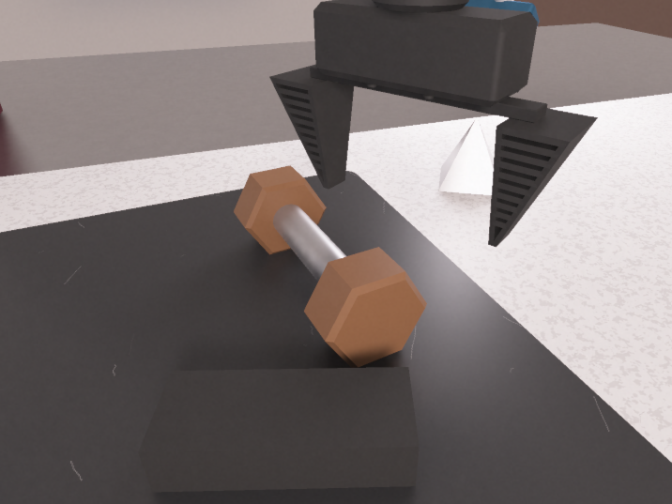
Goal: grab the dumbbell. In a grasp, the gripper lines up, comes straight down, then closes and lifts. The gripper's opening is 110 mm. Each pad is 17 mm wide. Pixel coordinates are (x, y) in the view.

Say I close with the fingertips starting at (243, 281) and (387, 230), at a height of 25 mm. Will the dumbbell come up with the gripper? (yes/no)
yes
